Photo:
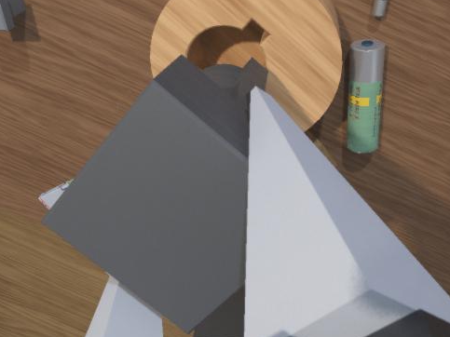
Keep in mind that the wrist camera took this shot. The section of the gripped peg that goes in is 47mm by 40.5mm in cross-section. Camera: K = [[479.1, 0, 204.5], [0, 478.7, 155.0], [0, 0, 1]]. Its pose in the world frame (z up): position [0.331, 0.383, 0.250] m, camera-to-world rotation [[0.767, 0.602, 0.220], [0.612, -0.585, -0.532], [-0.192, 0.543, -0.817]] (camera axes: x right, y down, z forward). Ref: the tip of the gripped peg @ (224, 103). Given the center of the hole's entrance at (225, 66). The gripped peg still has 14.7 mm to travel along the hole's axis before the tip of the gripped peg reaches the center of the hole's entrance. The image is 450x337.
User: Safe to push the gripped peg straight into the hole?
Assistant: No. Tilt the gripped peg's back end 11 degrees away from the camera, pivoting on its leading end. Shift the gripped peg 6.6 mm left and 12.6 mm toward the camera. Then push it straight in.
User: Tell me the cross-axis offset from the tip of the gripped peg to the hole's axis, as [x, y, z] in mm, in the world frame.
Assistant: [-10.7, 9.4, 0.0]
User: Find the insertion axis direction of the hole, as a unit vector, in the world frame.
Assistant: [0.00, 0.00, -1.00]
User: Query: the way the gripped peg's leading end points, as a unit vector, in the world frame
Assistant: [0.10, -0.17, -0.98]
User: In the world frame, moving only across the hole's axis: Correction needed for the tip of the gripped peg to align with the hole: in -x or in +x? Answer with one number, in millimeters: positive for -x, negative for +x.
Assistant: 10.7
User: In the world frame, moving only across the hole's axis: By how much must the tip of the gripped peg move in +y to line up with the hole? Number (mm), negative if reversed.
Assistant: 9.4
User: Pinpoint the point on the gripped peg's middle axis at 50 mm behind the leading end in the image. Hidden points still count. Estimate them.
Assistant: (209, 137)
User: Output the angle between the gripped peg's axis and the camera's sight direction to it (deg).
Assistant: 17 degrees
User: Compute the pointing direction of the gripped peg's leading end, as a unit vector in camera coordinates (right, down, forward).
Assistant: [0.16, -0.37, 0.91]
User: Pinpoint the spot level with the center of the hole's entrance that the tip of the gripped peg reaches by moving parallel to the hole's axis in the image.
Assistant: (229, 91)
